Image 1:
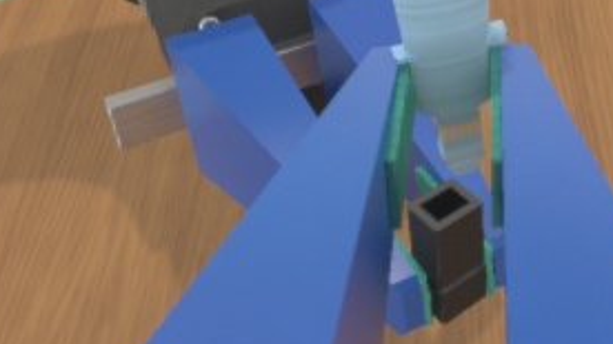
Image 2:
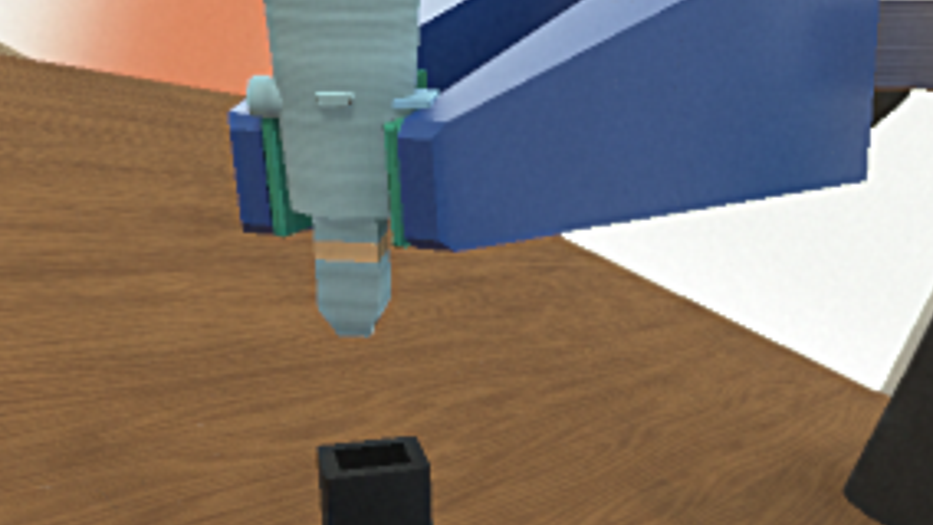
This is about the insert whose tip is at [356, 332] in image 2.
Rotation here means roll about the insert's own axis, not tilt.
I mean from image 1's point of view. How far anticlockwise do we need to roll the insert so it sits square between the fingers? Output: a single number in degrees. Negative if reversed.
-17.8
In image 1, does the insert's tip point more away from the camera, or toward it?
Away
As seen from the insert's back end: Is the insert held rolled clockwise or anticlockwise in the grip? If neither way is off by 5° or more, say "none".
Anticlockwise
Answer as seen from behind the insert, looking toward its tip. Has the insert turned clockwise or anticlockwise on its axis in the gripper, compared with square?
Anticlockwise
